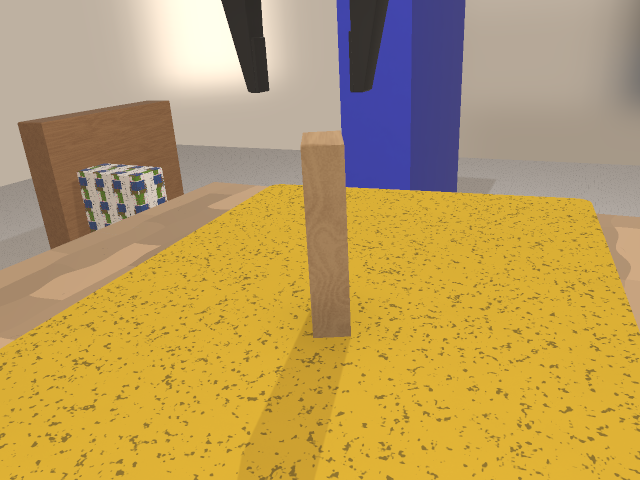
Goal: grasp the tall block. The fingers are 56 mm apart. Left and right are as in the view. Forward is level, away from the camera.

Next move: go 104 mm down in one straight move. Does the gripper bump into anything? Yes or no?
Yes
